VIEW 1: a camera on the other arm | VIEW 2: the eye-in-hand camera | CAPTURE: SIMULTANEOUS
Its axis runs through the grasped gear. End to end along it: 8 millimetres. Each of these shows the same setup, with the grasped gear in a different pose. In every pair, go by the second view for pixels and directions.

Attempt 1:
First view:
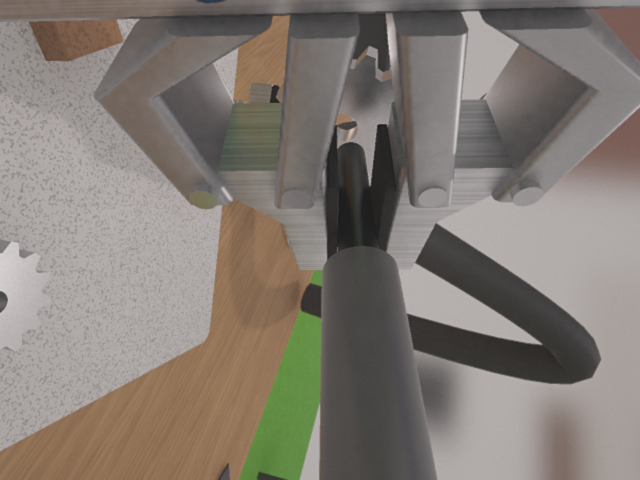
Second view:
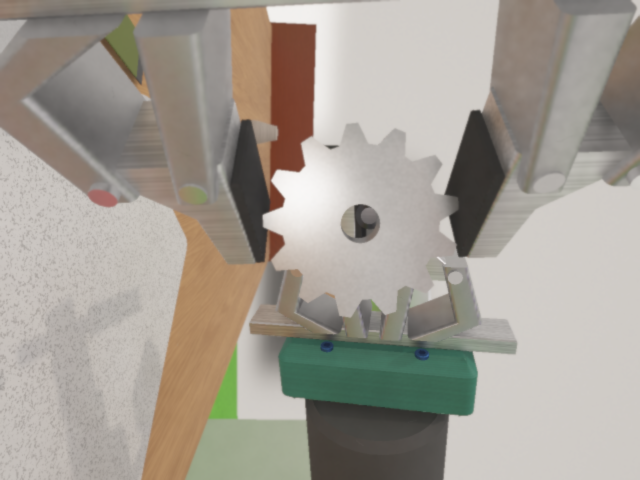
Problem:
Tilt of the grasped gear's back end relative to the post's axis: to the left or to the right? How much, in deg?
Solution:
9 degrees right

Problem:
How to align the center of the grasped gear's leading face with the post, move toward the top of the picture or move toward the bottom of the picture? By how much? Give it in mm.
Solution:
0.4 mm down

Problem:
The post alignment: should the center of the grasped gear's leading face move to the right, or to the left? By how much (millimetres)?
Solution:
1.3 mm right

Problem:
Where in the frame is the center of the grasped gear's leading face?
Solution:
[358, 220]

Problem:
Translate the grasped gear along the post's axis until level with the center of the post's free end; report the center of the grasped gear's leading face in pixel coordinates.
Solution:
[364, 214]

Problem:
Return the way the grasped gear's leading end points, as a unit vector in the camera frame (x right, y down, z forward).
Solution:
[0.04, -0.15, 0.99]

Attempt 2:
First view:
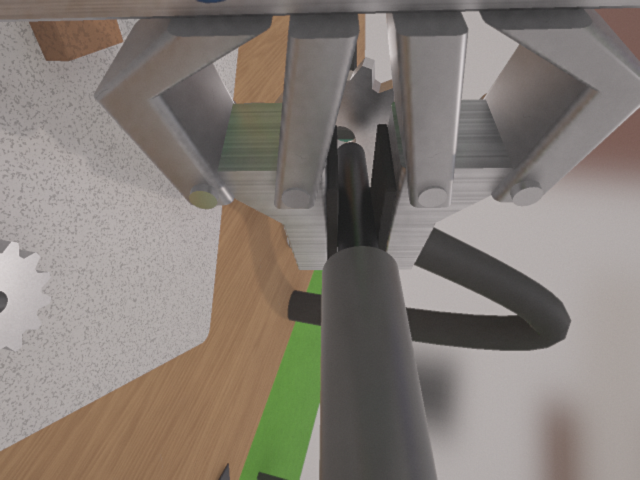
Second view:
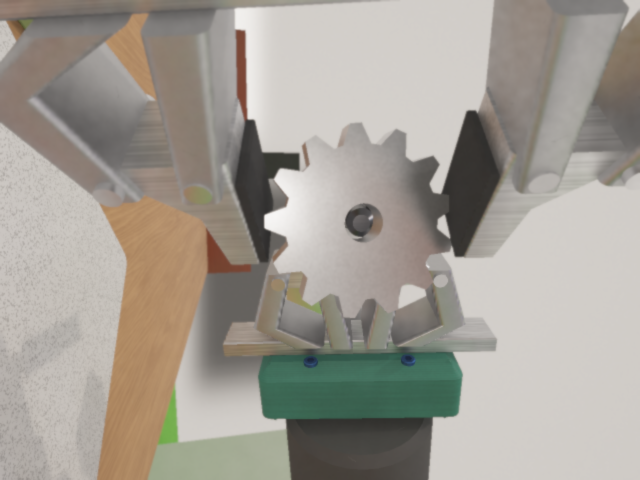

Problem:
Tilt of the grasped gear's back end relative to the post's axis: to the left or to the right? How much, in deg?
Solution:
11 degrees right

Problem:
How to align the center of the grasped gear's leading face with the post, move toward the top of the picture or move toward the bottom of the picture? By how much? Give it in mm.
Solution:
1.7 mm down

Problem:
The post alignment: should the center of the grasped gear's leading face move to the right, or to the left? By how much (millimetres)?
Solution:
2.2 mm right

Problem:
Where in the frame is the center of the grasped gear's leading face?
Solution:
[355, 220]

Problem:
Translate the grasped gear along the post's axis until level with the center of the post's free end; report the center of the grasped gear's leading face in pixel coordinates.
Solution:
[353, 216]

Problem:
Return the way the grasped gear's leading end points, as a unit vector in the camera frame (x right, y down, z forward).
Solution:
[-0.15, -0.11, 0.98]
